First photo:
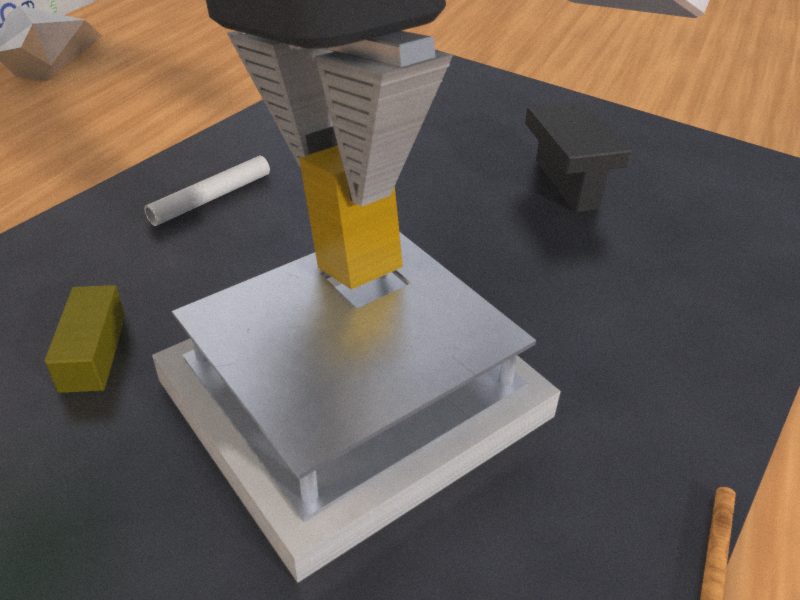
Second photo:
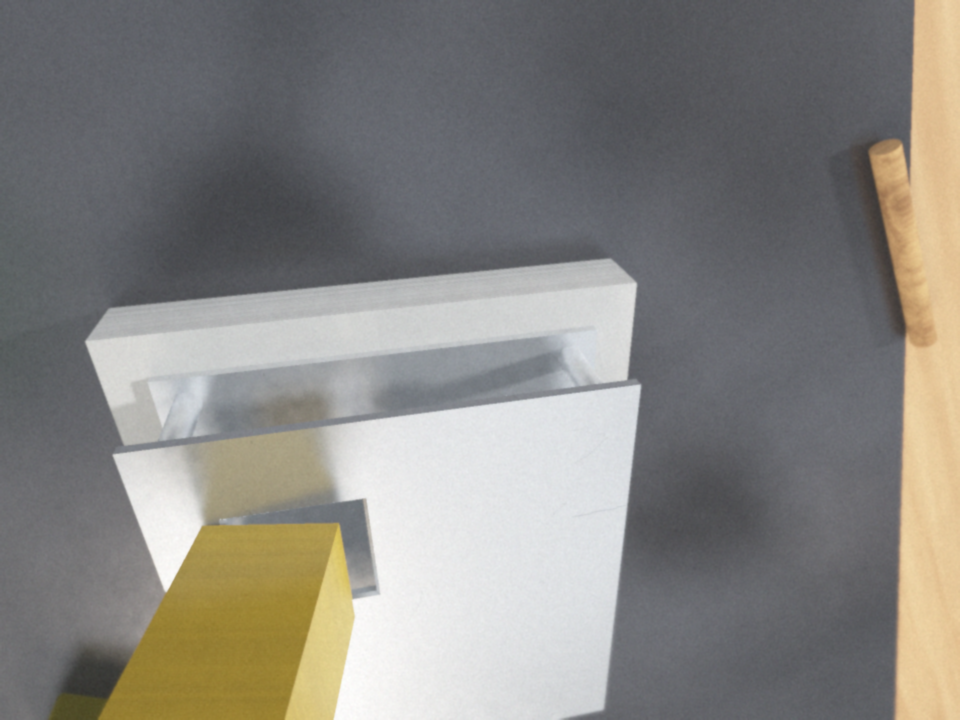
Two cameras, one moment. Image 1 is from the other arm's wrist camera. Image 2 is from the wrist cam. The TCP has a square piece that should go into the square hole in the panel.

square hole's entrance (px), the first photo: (365, 278)
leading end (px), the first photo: (360, 267)
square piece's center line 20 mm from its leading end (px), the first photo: (353, 217)
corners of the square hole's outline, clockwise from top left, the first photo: (322, 273), (372, 251), (409, 282), (357, 306)
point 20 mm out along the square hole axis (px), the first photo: (364, 233)
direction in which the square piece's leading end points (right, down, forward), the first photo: [0.09, 0.85, 0.52]
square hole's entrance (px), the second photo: (305, 560)
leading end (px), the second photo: (282, 573)
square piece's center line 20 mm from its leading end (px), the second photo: (244, 680)
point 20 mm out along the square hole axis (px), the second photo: (300, 659)
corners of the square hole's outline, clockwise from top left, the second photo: (223, 522), (363, 501), (377, 593), (251, 615)
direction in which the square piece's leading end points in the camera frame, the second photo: [0.00, -0.49, 0.87]
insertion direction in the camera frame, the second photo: [-0.19, -0.48, 0.85]
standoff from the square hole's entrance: 2.5 mm
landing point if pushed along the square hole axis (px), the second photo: (283, 562)
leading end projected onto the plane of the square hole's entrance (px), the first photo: (360, 272)
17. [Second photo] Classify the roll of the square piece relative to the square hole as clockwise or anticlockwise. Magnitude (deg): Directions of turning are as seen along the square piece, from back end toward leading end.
0°
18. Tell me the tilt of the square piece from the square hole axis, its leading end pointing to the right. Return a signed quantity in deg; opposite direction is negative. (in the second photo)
+11
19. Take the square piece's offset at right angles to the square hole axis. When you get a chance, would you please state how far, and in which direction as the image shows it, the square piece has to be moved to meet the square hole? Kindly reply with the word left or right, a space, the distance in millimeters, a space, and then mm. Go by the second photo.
right 3.7 mm
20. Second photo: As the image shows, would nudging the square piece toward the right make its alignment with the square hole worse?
No
